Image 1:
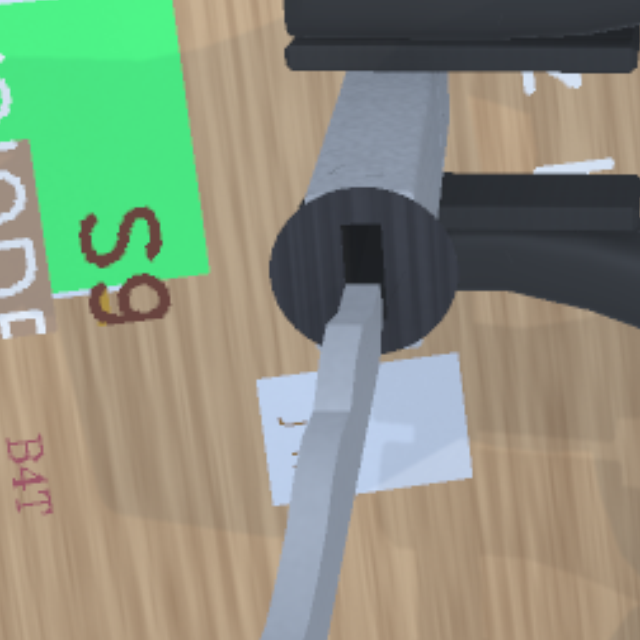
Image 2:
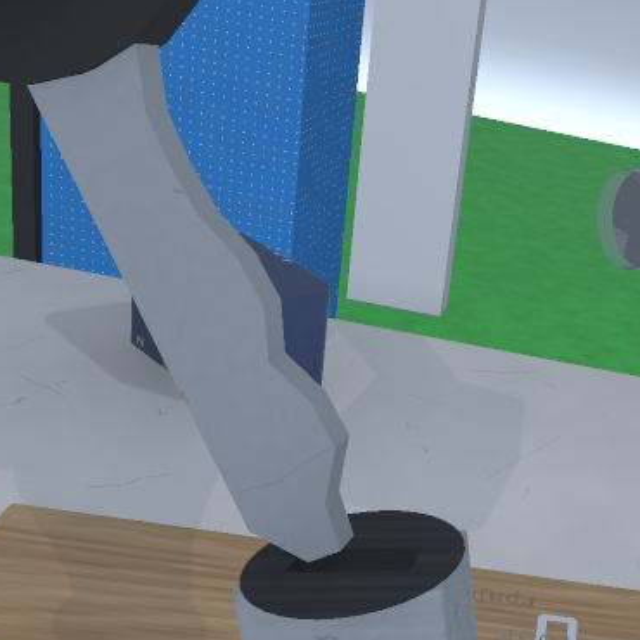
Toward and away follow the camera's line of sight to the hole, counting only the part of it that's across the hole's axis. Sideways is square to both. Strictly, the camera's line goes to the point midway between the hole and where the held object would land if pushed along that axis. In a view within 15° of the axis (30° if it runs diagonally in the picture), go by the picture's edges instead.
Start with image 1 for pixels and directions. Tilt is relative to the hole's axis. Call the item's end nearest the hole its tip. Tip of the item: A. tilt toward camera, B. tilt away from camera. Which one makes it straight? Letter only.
B
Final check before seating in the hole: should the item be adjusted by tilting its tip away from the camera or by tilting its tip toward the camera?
It should be adjusted by tilting its tip 20° away from the camera.
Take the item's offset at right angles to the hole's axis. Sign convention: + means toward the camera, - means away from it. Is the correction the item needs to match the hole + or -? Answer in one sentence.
The correction is +.
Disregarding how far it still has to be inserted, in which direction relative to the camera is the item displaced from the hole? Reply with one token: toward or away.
away
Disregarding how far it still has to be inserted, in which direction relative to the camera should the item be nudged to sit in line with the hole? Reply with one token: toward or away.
toward
